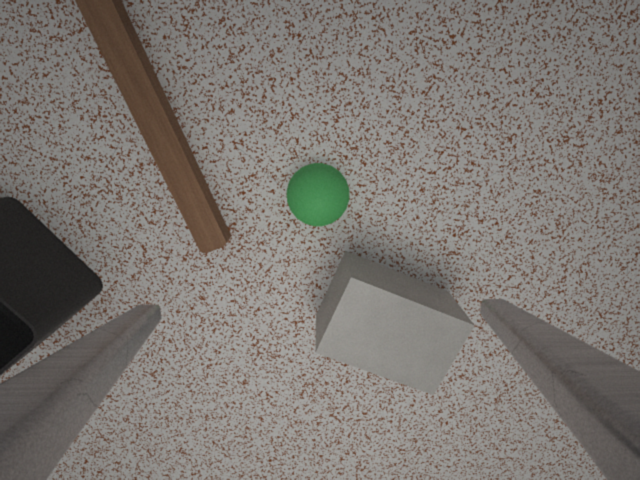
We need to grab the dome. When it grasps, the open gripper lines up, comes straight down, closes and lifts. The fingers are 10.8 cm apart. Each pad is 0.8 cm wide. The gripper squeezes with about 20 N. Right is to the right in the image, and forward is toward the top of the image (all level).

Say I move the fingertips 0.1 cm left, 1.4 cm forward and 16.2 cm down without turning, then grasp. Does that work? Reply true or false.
false

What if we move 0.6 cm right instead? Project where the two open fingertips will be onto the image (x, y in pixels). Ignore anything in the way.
(178, 312) and (498, 307)

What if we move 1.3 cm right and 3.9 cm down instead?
(226, 270) and (475, 266)

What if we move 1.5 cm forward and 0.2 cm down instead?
(157, 270) and (484, 265)
